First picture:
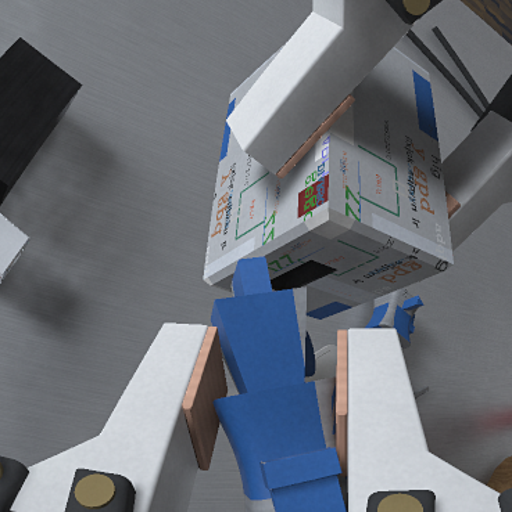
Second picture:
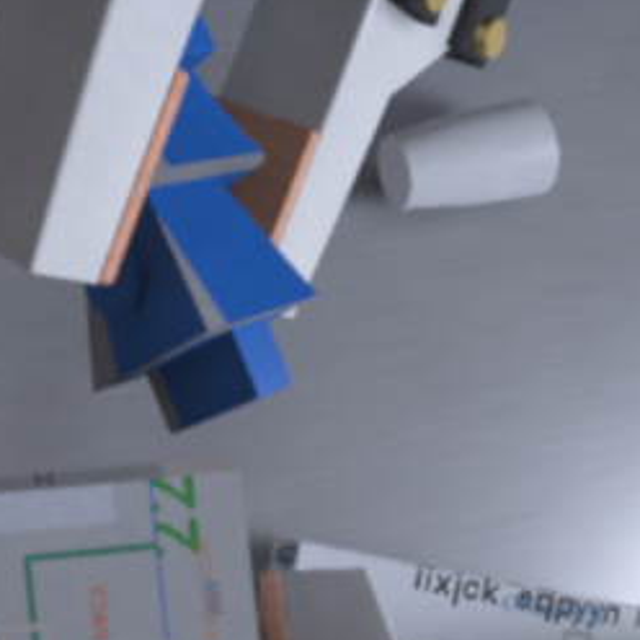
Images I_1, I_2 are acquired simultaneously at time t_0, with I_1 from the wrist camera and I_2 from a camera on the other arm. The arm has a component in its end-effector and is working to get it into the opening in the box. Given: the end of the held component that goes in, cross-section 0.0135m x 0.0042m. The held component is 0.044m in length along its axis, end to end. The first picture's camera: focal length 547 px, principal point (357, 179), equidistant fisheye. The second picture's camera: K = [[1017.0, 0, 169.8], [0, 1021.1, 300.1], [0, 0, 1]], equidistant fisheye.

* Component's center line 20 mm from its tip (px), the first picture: (271, 392)
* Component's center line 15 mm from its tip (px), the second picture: (167, 257)

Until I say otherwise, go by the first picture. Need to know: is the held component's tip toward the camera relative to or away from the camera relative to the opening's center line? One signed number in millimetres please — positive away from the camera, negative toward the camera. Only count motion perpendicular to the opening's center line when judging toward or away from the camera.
-12.5

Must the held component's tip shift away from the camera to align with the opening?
Yes

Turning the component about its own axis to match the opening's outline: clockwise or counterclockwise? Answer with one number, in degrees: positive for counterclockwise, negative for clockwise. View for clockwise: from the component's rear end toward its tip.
-28

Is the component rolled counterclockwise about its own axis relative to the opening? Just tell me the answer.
Yes

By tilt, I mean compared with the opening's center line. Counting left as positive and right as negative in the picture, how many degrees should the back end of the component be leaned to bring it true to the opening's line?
14°
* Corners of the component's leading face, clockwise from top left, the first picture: (238, 259), (264, 256), (254, 279), (231, 282)
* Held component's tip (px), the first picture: (246, 270)
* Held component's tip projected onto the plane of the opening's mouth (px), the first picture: (249, 244)
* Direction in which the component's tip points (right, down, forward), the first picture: [-0.23, -0.89, 0.39]
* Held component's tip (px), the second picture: (229, 411)

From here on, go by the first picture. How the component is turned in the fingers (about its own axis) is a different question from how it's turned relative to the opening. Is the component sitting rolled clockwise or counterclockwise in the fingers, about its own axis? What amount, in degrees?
16 deg clockwise
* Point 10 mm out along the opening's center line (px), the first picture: (295, 328)
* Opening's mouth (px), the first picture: (297, 277)
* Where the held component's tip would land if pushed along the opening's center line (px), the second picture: (235, 464)
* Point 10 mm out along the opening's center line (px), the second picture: (62, 375)

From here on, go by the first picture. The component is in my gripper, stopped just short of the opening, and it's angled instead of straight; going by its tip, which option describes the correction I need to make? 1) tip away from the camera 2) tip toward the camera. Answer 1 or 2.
1
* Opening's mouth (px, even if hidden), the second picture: (72, 482)

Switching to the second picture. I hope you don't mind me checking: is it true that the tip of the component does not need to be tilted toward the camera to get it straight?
No

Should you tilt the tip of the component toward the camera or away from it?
toward
